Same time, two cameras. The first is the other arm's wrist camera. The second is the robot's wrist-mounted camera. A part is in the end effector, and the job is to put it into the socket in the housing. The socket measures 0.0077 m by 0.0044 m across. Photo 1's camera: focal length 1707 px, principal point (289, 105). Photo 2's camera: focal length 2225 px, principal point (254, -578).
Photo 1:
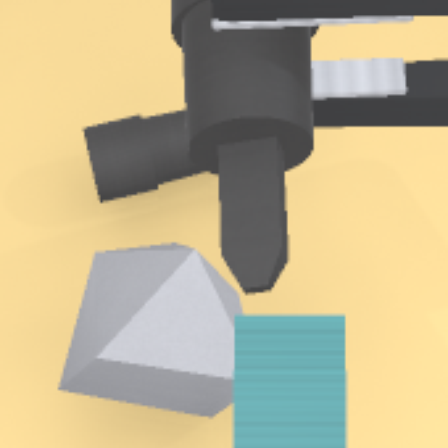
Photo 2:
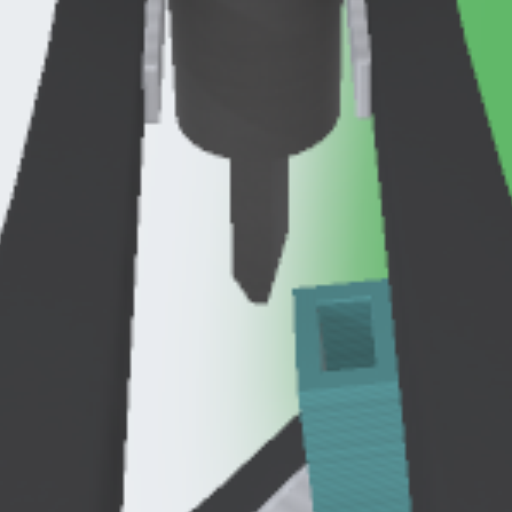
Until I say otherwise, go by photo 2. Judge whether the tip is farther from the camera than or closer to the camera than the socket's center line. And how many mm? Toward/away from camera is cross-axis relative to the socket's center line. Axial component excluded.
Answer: 3.9 mm farther

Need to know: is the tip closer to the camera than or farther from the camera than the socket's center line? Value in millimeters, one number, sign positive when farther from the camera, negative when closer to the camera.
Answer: 3.9

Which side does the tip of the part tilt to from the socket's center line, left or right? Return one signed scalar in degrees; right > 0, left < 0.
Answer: -5.6

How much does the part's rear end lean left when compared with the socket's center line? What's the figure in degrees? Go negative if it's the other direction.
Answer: -5.6

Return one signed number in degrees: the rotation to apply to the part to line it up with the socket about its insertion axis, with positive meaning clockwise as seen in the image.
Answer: -12.4

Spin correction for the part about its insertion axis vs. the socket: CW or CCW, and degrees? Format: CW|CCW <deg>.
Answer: CCW 12.4

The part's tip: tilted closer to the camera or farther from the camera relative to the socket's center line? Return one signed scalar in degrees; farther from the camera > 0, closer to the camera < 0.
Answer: -2.4

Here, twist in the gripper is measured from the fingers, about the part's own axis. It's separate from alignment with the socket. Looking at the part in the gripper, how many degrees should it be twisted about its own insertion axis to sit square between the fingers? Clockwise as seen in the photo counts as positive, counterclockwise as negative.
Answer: -12.3°

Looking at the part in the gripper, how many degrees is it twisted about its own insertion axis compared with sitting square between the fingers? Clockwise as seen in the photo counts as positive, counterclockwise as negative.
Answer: 12.3°

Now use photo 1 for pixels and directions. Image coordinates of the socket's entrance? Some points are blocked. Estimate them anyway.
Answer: (289, 328)

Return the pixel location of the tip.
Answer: (256, 290)

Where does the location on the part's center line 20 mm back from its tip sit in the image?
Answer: (249, 129)

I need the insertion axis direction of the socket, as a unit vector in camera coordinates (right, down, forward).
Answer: [0.00, 0.89, -0.45]

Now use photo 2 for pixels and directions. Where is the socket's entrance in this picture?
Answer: (346, 333)

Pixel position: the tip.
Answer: (262, 292)

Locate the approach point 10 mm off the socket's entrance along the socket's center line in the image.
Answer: (334, 233)

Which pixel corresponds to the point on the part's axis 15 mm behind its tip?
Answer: (258, 136)

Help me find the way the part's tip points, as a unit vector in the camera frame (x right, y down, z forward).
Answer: [0.02, 0.96, 0.28]

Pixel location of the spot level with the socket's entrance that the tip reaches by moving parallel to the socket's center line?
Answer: (264, 311)

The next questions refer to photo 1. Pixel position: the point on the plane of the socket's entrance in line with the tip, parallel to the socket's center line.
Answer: (256, 306)

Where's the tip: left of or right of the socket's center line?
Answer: Left
